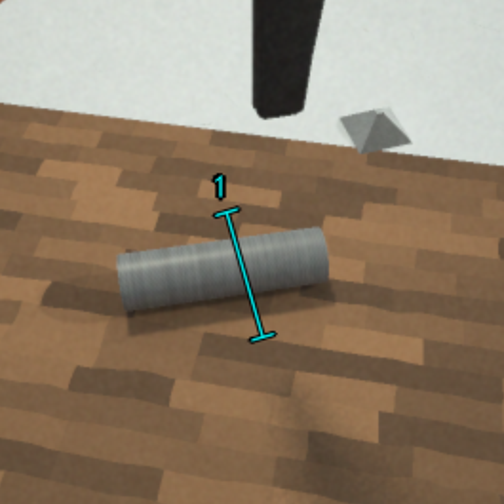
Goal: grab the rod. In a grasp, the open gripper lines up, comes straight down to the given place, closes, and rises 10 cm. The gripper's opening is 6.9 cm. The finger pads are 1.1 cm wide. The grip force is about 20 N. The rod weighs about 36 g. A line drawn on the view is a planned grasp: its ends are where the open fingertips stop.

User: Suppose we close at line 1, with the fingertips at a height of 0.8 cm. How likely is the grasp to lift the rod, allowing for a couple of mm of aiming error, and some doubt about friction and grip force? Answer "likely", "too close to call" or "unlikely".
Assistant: likely
